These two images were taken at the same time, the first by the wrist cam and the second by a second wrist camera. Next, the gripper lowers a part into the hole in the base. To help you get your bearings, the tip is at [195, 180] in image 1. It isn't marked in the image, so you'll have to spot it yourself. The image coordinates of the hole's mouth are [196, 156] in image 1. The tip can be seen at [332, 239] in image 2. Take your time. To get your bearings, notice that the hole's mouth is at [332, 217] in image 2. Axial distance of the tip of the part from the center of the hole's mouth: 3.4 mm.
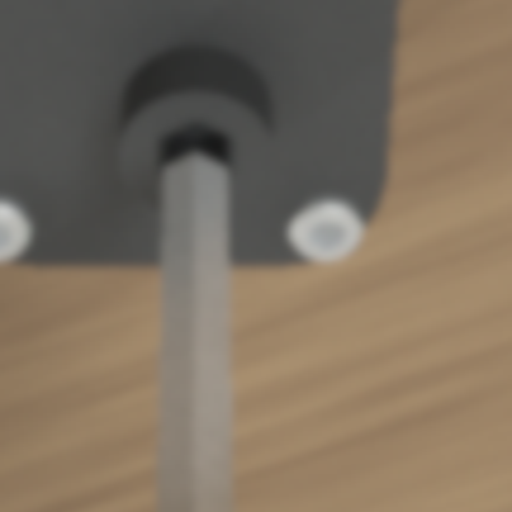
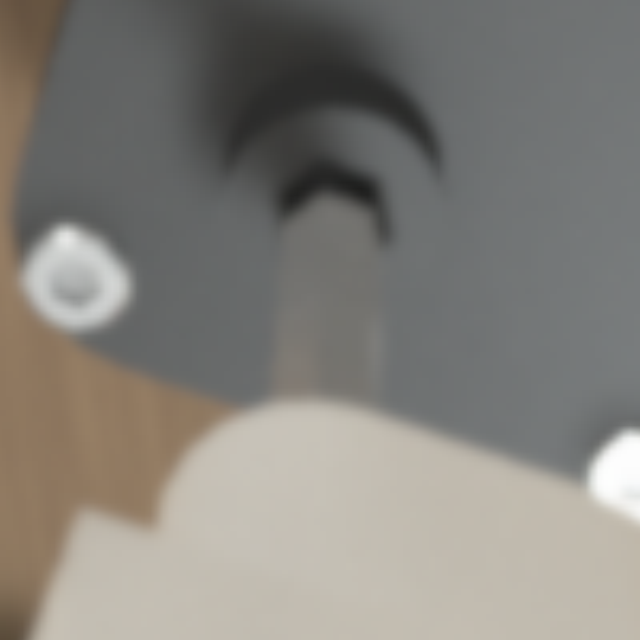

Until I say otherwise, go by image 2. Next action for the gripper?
It's lined up and straight, so slide it straight in.
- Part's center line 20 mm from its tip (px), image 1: [195, 335]
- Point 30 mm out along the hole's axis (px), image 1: [196, 392]
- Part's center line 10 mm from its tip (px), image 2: [330, 312]
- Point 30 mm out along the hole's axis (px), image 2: [325, 453]
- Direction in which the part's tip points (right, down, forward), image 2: [0.00, -0.58, 0.82]
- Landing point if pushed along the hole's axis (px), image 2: [333, 216]
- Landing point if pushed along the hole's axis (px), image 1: [195, 156]
